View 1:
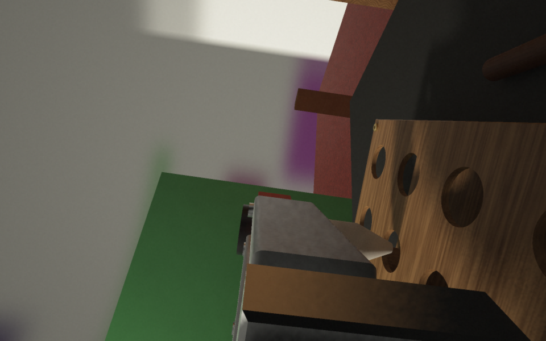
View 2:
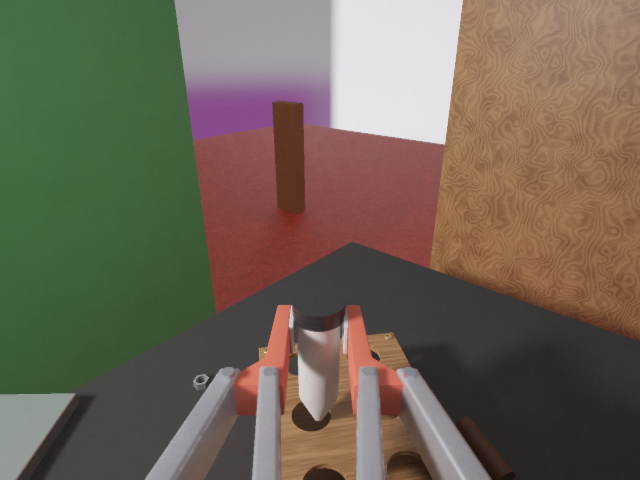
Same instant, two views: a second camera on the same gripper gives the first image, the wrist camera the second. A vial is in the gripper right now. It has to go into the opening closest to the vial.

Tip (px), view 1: (390,247)
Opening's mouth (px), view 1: (390,250)
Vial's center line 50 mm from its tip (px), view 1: (291,235)
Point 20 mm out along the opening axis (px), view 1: (351,245)
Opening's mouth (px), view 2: (311,414)
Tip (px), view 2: (318,417)
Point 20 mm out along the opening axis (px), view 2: (310,386)
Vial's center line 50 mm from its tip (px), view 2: (318,343)
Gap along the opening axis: 2 mm
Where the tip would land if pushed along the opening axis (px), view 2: (318,420)
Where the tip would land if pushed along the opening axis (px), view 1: (395,248)
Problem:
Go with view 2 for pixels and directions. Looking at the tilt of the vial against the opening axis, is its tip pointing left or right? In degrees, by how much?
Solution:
Left, 0.3 degrees
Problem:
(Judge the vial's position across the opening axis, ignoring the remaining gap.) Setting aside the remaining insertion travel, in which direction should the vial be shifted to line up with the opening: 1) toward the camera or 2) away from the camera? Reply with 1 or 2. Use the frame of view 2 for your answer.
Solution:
2
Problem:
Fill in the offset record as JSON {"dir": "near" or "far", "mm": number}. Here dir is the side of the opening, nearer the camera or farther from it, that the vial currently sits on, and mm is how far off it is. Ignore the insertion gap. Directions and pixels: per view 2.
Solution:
{"dir": "near", "mm": 4}
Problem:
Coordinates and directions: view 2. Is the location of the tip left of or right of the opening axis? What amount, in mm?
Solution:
Right, 4 mm
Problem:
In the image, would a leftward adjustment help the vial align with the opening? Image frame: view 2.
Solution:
Yes
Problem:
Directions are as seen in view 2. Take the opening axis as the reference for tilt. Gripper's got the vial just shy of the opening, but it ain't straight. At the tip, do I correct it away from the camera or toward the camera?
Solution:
Toward
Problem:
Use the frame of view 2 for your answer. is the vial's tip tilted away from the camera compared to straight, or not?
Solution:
yes
